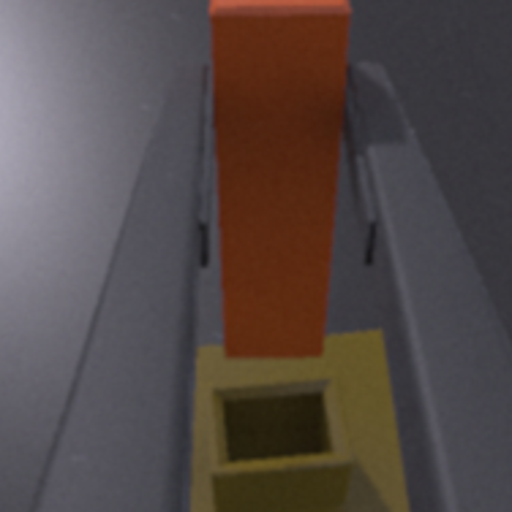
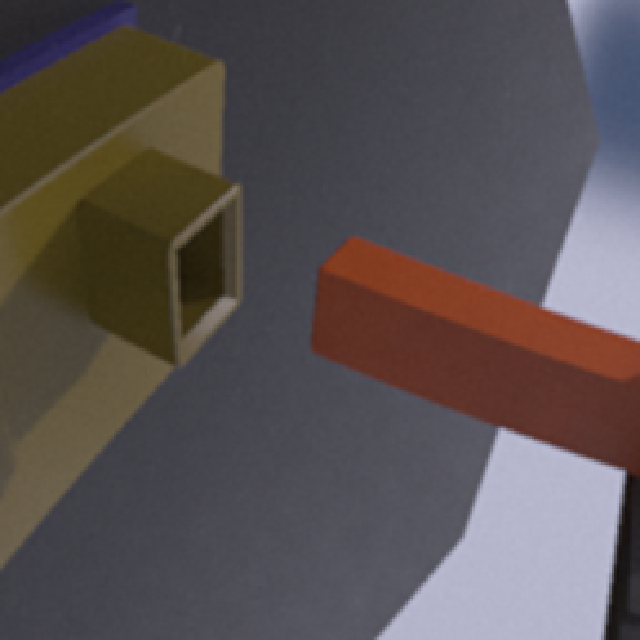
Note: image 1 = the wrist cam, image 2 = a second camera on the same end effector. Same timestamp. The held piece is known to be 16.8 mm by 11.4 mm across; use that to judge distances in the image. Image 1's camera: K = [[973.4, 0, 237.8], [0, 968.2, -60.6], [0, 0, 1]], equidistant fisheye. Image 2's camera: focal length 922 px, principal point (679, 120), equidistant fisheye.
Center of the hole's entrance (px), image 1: (277, 422)
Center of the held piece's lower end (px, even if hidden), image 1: (272, 334)
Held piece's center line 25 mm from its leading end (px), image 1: (274, 245)
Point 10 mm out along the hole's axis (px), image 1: (277, 395)
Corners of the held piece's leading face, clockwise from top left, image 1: (229, 313), (315, 311), (318, 356), (228, 358)
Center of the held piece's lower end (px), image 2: (328, 292)
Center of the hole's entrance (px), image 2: (209, 278)
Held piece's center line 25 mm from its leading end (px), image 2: (469, 348)
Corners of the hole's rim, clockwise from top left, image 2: (182, 253), (232, 208), (232, 299), (188, 346)
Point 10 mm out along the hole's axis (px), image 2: (260, 301)
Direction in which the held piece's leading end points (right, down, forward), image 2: [-0.95, -0.32, 0.03]
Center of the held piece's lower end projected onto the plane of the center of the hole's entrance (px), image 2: (234, 252)
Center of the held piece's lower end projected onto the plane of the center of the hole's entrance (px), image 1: (271, 387)

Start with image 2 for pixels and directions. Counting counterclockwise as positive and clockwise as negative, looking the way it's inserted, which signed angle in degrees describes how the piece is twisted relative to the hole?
-5°

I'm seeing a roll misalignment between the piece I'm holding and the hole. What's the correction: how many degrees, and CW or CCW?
5° CCW

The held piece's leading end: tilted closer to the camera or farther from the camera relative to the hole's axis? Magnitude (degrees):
0°

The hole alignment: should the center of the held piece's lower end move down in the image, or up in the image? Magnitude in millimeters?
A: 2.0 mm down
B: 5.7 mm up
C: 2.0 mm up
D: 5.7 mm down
D

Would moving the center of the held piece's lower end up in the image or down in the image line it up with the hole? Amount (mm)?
5.7 mm down

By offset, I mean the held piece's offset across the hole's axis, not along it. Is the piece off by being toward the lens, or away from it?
Away from the lens, 5.5 mm.

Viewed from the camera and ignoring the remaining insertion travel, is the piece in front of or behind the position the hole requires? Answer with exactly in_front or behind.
behind

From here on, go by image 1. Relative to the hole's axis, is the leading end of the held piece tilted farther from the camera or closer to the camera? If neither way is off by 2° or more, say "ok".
ok

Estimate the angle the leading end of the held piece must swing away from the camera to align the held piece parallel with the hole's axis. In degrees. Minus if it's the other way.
0
